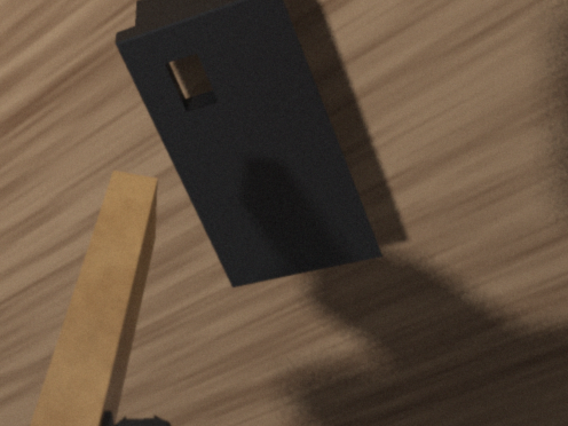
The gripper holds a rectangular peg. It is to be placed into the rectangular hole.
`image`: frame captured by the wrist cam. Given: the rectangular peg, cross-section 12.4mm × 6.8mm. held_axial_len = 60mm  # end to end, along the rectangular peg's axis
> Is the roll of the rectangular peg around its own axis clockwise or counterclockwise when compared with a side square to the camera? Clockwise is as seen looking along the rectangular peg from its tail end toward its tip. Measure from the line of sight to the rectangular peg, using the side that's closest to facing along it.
counterclockwise

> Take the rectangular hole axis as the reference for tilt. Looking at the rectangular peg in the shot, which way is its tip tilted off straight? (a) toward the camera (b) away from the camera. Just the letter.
a

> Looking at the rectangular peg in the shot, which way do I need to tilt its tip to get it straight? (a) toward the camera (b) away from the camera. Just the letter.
b

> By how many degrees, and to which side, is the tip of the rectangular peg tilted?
9.0° to the right

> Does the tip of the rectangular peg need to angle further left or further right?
Further left

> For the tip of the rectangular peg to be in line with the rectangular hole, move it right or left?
right

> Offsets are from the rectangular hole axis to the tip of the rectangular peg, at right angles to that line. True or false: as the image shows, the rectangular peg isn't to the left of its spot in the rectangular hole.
False

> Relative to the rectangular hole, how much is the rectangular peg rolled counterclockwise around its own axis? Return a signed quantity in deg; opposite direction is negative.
-23.8

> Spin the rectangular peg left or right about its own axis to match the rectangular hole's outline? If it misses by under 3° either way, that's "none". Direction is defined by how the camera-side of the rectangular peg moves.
left

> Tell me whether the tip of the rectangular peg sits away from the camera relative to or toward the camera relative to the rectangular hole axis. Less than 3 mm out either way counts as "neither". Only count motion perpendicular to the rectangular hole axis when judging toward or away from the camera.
toward

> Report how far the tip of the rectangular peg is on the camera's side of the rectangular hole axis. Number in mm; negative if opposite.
4
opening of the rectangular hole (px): (191, 83)
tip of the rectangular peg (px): (134, 205)
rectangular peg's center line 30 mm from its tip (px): (88, 375)
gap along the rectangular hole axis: 45 mm
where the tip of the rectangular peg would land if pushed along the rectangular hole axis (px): (140, 66)
